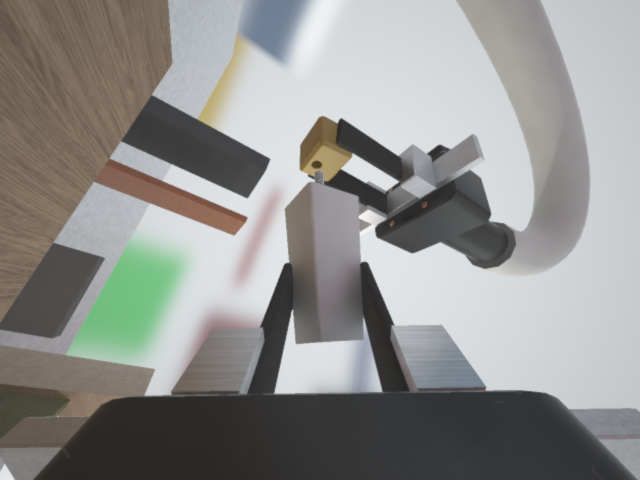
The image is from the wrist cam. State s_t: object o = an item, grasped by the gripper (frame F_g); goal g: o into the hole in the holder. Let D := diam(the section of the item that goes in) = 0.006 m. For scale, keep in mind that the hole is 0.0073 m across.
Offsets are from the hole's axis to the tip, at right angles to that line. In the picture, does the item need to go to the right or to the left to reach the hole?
It needs to go to the left.
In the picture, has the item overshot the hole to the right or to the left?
It has overshot to the right.
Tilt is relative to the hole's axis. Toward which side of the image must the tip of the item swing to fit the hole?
Right
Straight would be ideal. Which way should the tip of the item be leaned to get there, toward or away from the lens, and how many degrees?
Away from the lens, 3°
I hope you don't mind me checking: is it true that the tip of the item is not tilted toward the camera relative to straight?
No
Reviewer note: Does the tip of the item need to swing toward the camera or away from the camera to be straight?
The tip needs to swing 3° away from the camera.
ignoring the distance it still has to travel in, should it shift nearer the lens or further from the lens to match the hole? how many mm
further from the lens, 9.5 mm
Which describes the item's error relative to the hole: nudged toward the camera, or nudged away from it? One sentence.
It's nudged toward the camera.
